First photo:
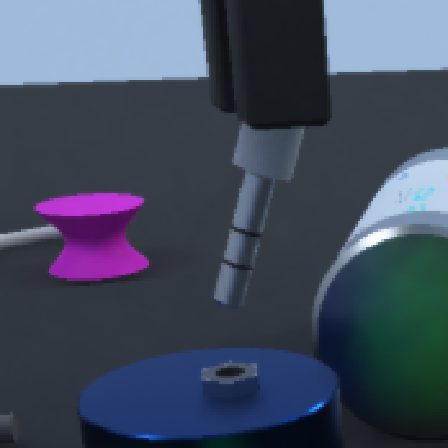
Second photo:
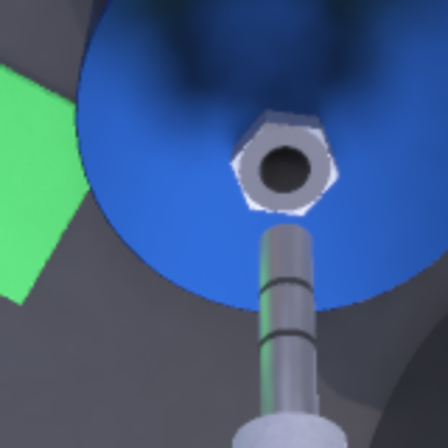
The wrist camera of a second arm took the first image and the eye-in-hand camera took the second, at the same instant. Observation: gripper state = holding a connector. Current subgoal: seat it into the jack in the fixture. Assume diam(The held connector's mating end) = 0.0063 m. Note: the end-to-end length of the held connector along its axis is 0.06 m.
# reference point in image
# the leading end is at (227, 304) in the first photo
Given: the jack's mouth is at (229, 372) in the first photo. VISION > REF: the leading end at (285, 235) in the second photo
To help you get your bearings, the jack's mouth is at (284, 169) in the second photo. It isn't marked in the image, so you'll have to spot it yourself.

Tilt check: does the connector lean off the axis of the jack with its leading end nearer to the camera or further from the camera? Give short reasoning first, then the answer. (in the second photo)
If it were straight, the connector would be seen about 28° from end-on
It's seen about 48° from end-on
Its back end leans 48 - 28 = 20° further from the camera, so its leading end points nearer to the camera
Answer: Nearer
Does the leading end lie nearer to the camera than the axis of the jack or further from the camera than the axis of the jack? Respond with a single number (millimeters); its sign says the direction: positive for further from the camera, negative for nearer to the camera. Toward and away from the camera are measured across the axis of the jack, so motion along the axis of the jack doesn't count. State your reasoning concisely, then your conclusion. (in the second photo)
The second photo: leading end at (285, 235), jack at (284, 169)
The first photo: leading end at (227, 304), jack at (229, 372)
Let g be the gap along the axis, d the offset away from the second photo's camera, and s the offset to the right in the second photo
s ≈ -0.5 mm
In the second photo it looks 7.7 mm out along the axis: 0.44 g + 0.9 d = 7.7
In the first photo it looks 14.6 mm out along the axis: 0.94 g + 0.07 d + 0.32 s = 14.6
Solving: g = 15.6 mm, d = 0.9 mm
Answer: 0.9
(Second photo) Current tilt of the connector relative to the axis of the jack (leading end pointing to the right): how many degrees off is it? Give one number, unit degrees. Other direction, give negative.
3
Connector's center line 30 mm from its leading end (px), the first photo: (261, 171)
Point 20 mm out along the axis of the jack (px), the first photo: (219, 285)
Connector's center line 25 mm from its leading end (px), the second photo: (288, 406)
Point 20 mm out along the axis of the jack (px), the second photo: (291, 245)
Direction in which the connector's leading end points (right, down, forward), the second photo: [0.04, -0.86, 0.52]
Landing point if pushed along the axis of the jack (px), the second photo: (281, 177)
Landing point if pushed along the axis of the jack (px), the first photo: (235, 372)
